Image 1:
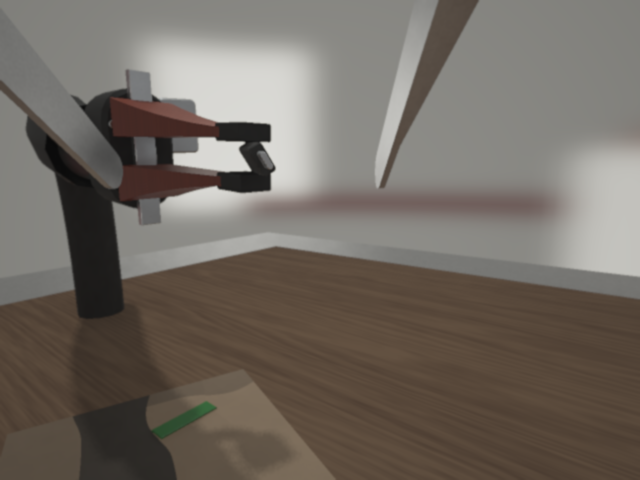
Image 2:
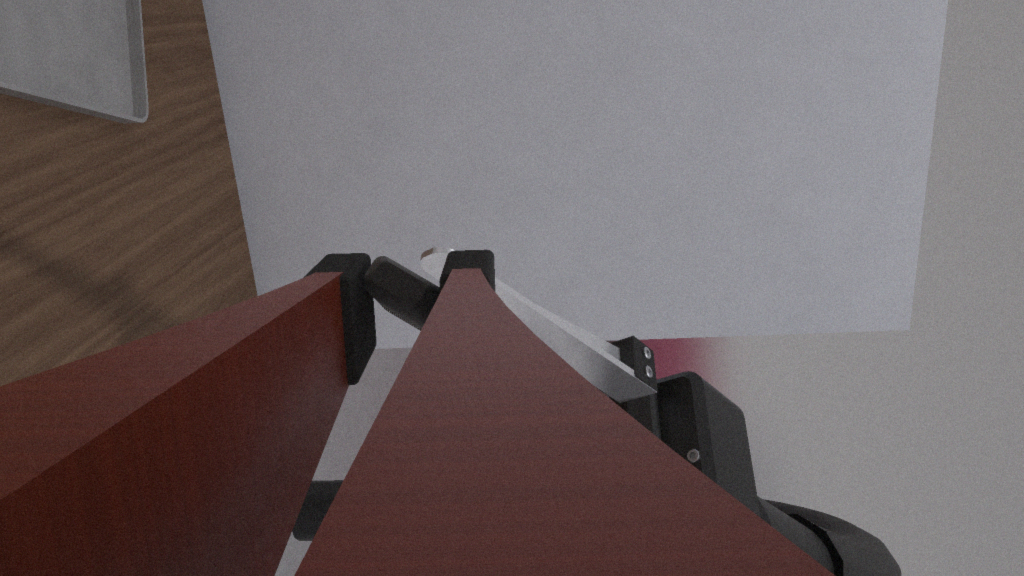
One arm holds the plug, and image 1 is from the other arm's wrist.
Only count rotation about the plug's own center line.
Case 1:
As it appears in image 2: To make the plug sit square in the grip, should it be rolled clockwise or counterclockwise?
counterclockwise

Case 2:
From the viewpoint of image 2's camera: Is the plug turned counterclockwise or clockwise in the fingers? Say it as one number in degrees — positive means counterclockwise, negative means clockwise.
-32

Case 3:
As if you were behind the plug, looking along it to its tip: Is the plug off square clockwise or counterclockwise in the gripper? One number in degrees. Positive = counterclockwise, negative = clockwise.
-32

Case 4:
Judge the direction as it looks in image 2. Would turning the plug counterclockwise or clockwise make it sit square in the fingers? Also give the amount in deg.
32 degrees counterclockwise
